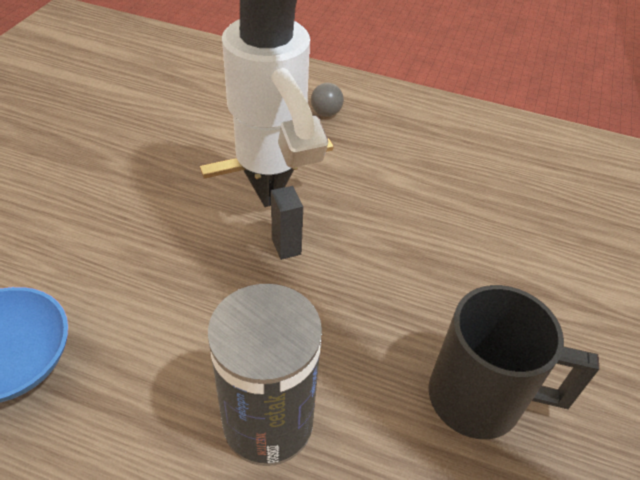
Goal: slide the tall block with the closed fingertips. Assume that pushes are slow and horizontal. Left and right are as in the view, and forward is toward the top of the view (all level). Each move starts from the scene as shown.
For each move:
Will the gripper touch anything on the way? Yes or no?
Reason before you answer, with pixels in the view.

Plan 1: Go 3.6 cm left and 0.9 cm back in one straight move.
Path of the gripper's tip: (269, 204) to (230, 210)
Height above the table: 0.8 cm to 0.8 cm
Nothing is in the way.
Answer: No

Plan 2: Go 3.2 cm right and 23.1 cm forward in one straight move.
Path of the gripper's tip: (269, 204) to (305, 71)
Height above the table: 0.8 cm to 0.8 cm
Nothing is in the way.
Answer: No

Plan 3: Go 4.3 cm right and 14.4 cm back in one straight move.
Path of the gripper's tip: (269, 204) to (312, 332)
Height above the table: 0.8 cm to 0.8 cm
After 2.4 cm, a finger hits the tall block at (270, 190).
Answer: Yes

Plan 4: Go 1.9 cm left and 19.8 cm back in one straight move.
Path of the gripper's tip: (269, 204) to (228, 392)
Height above the table: 0.8 cm to 0.8 cm
After 2.7 cm, a finger hits the tall block at (275, 189).
Answer: Yes

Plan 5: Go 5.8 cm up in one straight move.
Path of the gripper's tip: (269, 204) to (268, 158)
Height above the table: 0.8 cm to 6.6 cm
Nothing is in the way.
Answer: No
